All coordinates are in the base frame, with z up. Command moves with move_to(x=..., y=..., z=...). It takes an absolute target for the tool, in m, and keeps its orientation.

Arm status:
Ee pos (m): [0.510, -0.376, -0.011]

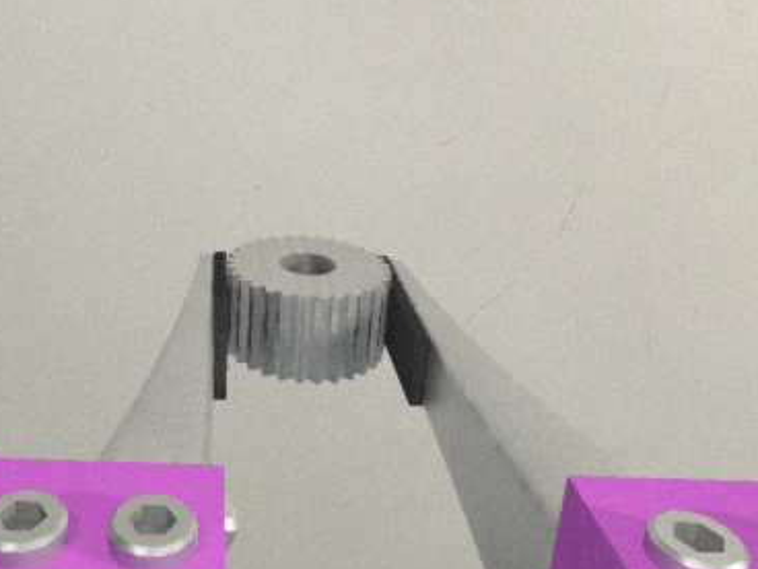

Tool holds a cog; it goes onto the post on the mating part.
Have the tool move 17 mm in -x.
move_to(x=0.493, y=-0.376, z=-0.011)
